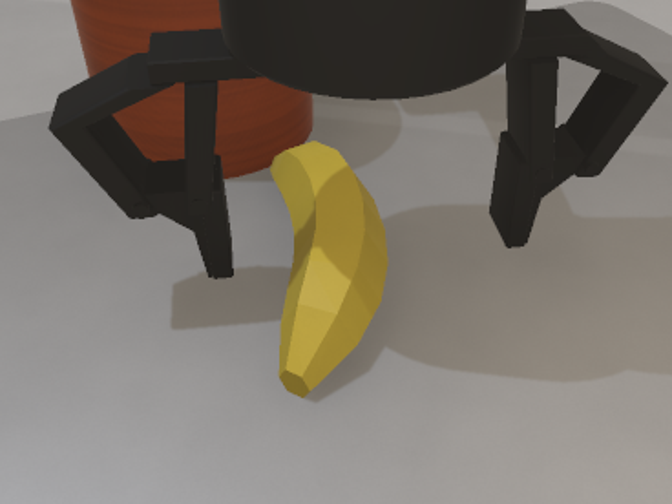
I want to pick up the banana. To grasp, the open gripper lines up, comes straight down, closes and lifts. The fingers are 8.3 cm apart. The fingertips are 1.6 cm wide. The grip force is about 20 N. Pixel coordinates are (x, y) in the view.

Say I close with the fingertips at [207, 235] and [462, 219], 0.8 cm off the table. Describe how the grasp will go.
It's held firmly, and lifts cleanly.
